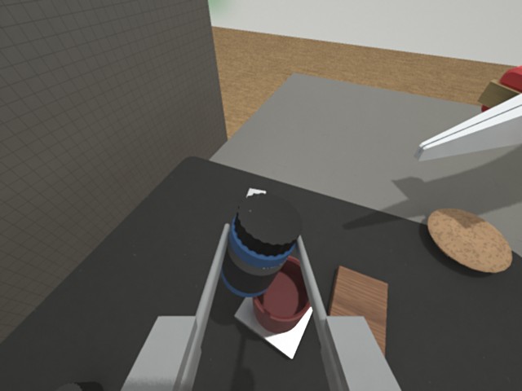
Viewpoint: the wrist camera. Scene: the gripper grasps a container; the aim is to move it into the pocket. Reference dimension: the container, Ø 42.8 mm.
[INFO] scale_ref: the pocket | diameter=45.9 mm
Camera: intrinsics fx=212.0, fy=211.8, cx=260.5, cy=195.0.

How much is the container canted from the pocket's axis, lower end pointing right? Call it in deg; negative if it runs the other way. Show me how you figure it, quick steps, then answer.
Lower end at (247, 271)
50 mm back along its center line: (262, 235)
If it were straight, that would be at (243, 242)
The difference has a component of 18.4 px right
At about 1.53 px/mm, that's 18.4 / 1.53 = 12.0 mm
Its top leans asin(12.0 / 50) = 14° that way, so its lower end points left
Answer: -14

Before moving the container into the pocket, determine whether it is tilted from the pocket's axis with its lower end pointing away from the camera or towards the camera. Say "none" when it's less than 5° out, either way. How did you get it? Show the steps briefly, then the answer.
If it were straight, the container would be seen about 21° from end-on
It's seen about 29° from end-on
Its top leans 29 - 21 = 8° away from the camera, so its lower end points towards the camera
Answer: towards

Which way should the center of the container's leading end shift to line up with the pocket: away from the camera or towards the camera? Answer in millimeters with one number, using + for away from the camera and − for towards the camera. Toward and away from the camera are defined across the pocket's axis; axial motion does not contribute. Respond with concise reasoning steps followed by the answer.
Lower end at (247, 271), pocket at (282, 284)
Gap along the axis ≈ 8.1 mm
Pushed straight in, it lands at (247, 274)
Its miss has a component of 8.0 px away from the camera
Scale that way ≈ 1.22 px/mm
Offset = 8.0 / 1.22 = 6.6 mm
Answer: -6.6
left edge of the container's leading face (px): (223, 267)
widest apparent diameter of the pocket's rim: 59 px
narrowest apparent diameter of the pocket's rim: 55 px
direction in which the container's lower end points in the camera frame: [-0.25, 0.71, 0.66]
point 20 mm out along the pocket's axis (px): (285, 276)
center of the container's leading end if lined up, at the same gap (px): (283, 281)
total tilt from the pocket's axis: 16°
